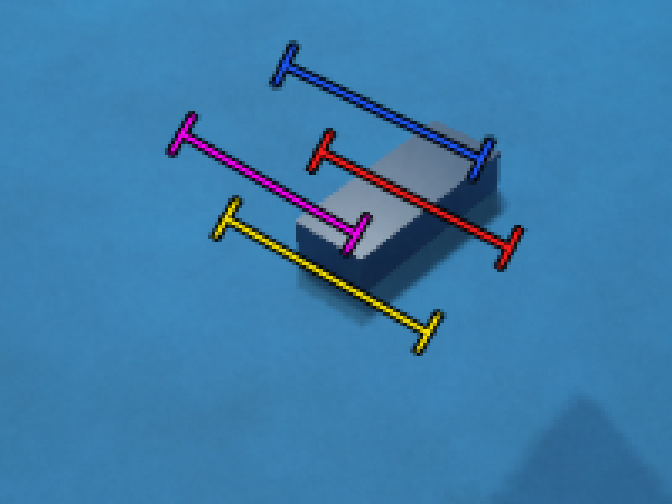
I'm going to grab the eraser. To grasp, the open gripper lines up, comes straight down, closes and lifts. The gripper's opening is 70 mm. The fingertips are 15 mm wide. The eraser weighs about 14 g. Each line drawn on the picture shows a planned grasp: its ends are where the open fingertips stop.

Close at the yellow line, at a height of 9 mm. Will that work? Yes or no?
No
